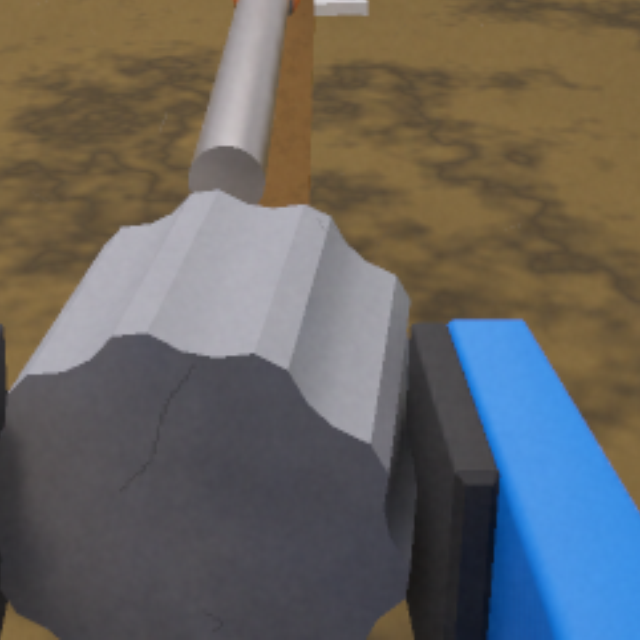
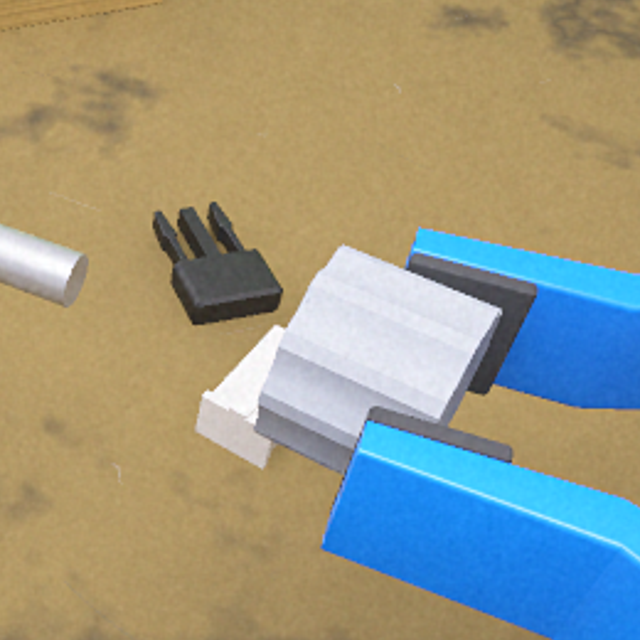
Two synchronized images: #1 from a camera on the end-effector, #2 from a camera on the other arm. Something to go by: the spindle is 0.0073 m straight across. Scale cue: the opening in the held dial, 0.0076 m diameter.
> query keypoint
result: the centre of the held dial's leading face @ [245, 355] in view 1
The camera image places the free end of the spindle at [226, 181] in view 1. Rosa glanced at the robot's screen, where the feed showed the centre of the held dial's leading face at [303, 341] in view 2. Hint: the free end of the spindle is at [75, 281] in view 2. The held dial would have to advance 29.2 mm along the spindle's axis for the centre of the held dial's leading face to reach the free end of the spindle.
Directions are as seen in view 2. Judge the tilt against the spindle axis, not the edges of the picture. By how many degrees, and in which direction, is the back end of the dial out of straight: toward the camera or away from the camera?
5°, toward the camera
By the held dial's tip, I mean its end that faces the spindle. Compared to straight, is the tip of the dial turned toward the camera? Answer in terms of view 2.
No
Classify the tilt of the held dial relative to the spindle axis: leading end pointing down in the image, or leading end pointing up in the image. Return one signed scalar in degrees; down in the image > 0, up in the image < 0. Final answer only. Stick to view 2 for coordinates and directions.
-4
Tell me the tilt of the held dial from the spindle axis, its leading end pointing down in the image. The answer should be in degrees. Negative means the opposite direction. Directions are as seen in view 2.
-4
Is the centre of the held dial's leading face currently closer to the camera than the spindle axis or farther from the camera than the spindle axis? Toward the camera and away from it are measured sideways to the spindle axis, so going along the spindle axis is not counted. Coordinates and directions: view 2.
Farther
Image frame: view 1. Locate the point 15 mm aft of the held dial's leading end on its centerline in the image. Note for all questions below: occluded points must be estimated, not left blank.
[198, 489]
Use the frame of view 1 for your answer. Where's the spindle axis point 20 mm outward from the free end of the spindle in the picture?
[204, 287]
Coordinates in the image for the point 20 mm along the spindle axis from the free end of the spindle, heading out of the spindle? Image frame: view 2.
[221, 334]
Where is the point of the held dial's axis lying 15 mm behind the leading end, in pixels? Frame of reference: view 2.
[419, 393]
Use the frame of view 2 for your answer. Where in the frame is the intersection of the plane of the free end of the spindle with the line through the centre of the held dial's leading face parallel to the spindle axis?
[88, 264]
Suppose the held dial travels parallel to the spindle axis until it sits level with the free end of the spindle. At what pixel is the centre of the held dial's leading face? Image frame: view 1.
[267, 184]
